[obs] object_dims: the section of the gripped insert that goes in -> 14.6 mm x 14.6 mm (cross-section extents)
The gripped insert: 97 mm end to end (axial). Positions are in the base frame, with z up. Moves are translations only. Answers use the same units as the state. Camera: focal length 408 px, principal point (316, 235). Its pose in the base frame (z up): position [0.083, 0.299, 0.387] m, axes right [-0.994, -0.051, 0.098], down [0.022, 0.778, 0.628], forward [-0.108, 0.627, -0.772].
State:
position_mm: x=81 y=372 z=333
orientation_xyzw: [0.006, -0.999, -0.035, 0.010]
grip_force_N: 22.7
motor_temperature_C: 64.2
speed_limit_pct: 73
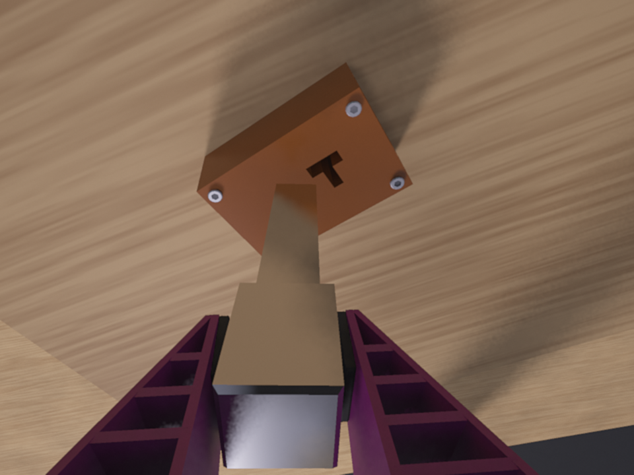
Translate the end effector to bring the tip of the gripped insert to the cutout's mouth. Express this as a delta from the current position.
x=-15 y=-1 z=-20
